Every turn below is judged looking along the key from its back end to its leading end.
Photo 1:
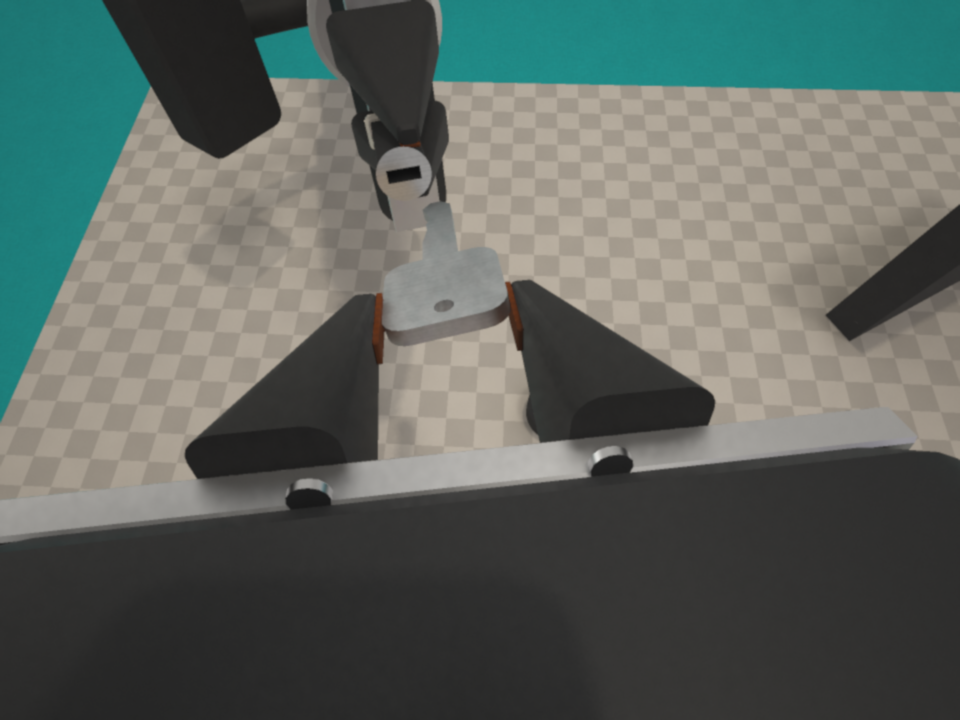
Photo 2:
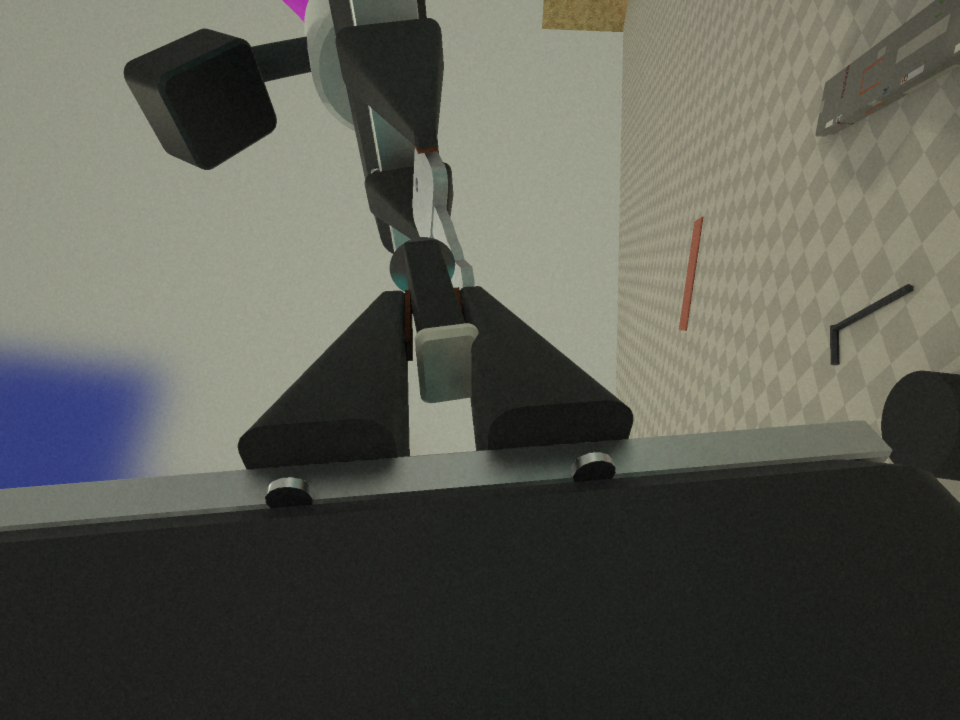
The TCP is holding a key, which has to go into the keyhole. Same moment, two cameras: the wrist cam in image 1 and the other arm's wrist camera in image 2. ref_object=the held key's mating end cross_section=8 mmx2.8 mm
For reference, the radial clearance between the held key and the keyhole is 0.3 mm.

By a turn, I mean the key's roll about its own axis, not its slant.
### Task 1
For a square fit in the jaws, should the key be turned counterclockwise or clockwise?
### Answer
Clockwise
